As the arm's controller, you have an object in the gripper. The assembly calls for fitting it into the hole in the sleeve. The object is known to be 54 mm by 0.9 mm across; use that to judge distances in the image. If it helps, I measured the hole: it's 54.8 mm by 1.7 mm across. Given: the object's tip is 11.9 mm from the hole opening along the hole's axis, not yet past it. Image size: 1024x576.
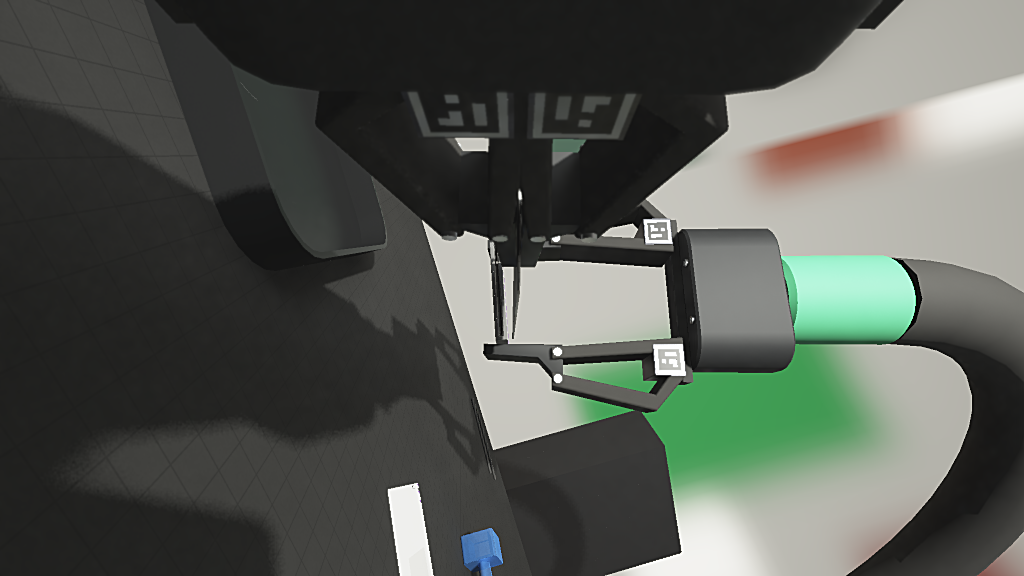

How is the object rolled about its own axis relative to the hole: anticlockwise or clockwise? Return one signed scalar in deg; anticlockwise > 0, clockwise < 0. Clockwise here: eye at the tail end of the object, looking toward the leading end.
-5
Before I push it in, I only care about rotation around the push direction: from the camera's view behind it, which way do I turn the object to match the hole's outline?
Counterclockwise
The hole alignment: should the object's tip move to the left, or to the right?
Left
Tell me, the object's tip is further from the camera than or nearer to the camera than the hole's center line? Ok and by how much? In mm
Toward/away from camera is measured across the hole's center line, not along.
Nearer, 5.7 mm
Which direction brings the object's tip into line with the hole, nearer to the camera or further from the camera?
Further
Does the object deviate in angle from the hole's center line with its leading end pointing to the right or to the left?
Left
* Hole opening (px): [498, 289]
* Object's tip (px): [513, 290]
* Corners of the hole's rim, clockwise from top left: [493, 246], [496, 246], [502, 333], [499, 334]
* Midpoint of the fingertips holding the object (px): [519, 238]
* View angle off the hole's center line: 18 degrees
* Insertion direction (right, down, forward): [0.01, 0.31, 0.95]
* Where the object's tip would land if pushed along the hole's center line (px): [514, 296]
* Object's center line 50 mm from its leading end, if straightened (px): [512, 256]
